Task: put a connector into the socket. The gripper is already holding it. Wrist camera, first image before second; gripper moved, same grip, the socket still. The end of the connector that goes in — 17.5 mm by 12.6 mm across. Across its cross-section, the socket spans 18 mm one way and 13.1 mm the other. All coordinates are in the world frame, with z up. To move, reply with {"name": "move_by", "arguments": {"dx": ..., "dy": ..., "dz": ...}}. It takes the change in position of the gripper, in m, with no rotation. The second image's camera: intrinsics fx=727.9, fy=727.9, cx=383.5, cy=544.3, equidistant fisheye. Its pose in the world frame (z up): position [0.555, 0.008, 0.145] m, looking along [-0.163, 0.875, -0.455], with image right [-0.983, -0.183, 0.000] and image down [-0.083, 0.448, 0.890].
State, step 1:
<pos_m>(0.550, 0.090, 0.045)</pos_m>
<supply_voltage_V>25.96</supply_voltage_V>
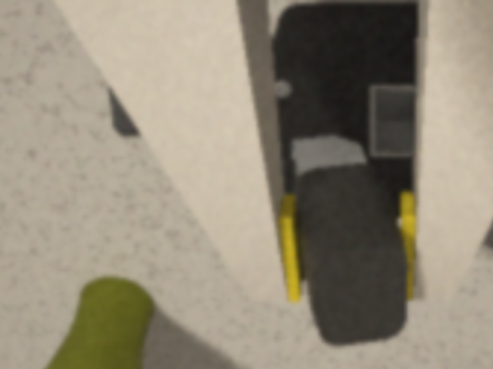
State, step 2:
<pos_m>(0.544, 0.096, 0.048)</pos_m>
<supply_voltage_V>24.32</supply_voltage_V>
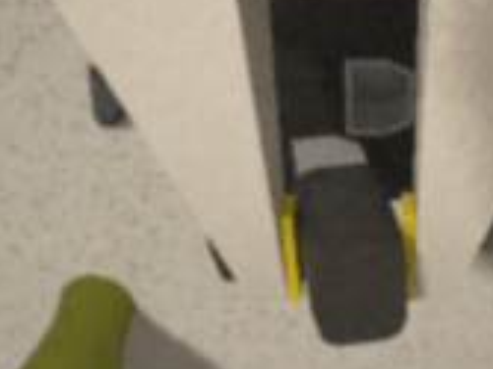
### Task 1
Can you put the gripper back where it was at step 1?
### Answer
{"name": "move_by", "arguments": {"dx": 0.006, "dy": -0.006, "dz": -0.003}}
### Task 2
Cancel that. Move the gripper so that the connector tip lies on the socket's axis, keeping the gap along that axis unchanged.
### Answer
{"name": "move_by", "arguments": {"dx": -0.010, "dy": -0.002, "dz": 0.000}}
